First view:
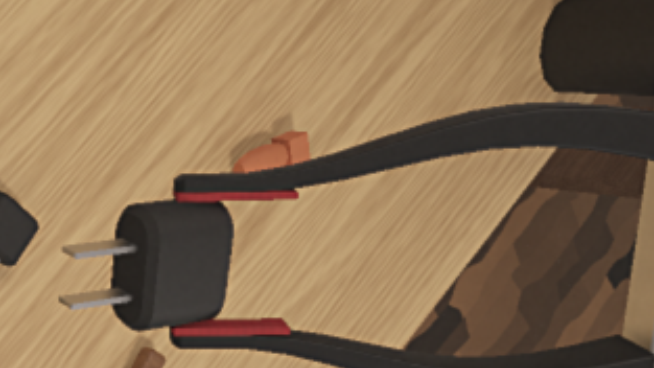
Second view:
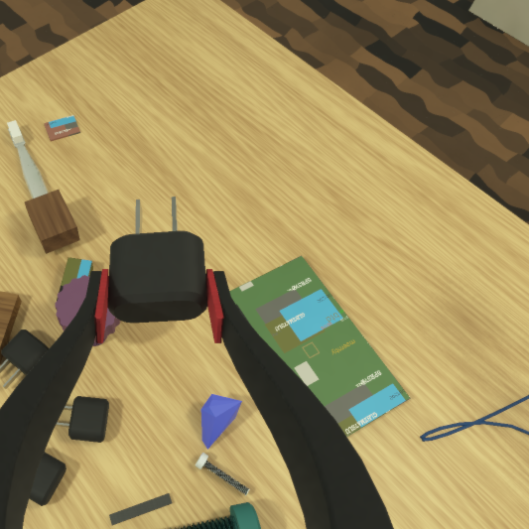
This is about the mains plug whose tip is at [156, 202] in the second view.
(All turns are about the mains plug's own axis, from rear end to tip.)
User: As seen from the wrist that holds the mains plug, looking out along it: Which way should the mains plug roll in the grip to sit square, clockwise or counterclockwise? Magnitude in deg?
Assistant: 6.9° clockwise

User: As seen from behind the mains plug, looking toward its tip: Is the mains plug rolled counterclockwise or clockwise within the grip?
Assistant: counterclockwise

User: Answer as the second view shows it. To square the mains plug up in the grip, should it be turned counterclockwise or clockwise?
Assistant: clockwise
